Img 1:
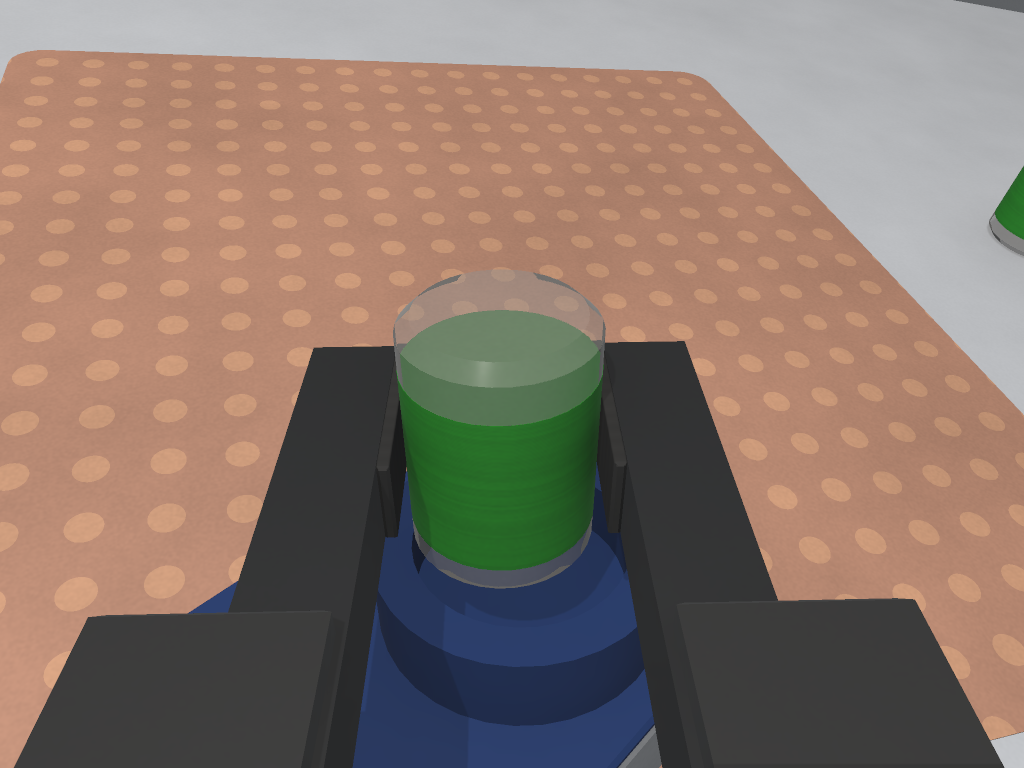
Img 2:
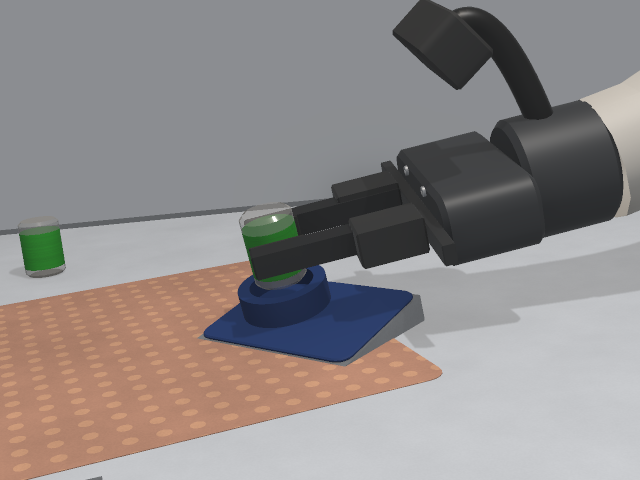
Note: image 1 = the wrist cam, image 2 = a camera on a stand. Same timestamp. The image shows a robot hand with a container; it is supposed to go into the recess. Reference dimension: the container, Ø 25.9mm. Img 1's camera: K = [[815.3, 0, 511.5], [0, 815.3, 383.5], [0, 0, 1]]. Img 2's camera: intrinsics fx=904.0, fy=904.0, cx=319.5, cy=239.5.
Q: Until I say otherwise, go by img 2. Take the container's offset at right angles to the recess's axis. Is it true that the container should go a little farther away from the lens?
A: Yes

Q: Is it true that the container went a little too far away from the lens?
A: No
